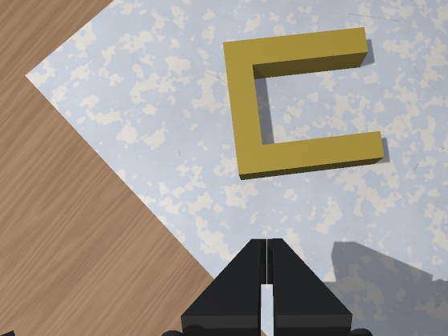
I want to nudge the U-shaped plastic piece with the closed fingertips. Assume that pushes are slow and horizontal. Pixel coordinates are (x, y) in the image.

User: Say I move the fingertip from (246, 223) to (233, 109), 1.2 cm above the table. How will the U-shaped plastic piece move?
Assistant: It slides, and turns clockwise by about 30° (seen from above).
